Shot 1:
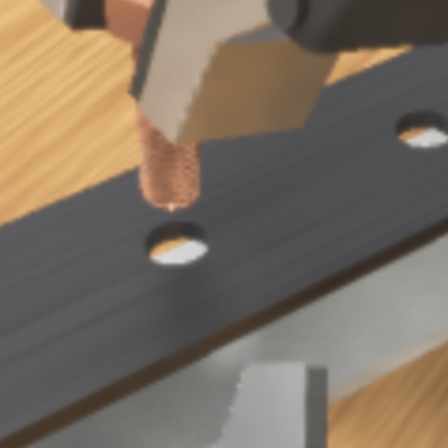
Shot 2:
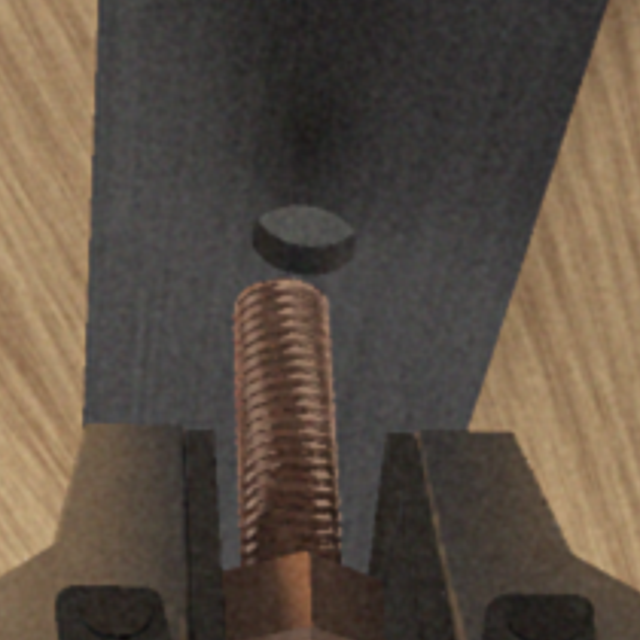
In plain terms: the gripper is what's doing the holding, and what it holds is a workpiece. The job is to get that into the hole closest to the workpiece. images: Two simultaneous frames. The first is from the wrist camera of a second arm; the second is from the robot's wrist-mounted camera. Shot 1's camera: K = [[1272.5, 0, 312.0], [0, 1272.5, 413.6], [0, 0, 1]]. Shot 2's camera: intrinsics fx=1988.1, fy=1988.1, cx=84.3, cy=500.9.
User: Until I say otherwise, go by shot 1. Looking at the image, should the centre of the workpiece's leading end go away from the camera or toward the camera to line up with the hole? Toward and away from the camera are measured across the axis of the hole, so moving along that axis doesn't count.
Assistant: toward

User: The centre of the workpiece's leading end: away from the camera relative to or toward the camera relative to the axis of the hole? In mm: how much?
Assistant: away, 1.4 mm

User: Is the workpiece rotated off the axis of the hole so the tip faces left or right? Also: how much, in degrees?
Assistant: left, 4°

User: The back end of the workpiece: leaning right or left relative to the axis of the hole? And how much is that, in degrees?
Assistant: right, 4°

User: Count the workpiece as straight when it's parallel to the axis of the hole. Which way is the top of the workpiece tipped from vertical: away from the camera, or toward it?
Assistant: toward

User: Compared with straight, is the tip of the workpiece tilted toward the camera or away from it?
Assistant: The tip is tilted 8° away from the camera.
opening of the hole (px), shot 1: (176, 242)
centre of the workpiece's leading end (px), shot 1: (171, 189)
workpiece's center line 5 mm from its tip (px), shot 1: (170, 162)
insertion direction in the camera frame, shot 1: [0.03, 0.67, 0.74]
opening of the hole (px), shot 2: (303, 241)
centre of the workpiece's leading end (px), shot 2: (280, 305)
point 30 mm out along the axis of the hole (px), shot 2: (260, 535)
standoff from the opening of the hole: 8.0 mm
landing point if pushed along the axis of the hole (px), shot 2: (291, 233)
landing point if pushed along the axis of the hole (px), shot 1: (177, 235)
